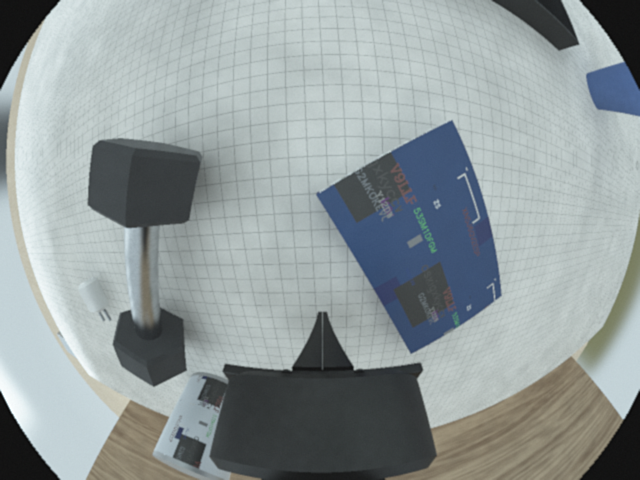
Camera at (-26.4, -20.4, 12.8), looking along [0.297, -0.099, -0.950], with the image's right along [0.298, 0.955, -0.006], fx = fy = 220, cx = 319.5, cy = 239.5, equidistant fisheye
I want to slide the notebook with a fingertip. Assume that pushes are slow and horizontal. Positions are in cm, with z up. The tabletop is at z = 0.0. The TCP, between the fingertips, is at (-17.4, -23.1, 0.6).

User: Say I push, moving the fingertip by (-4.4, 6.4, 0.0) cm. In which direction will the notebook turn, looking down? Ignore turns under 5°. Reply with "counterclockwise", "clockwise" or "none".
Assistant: clockwise

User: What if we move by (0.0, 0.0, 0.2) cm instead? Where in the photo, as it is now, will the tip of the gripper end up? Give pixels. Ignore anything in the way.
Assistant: (322, 316)

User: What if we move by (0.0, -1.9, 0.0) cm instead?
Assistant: (296, 320)

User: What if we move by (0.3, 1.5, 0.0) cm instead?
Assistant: (345, 312)
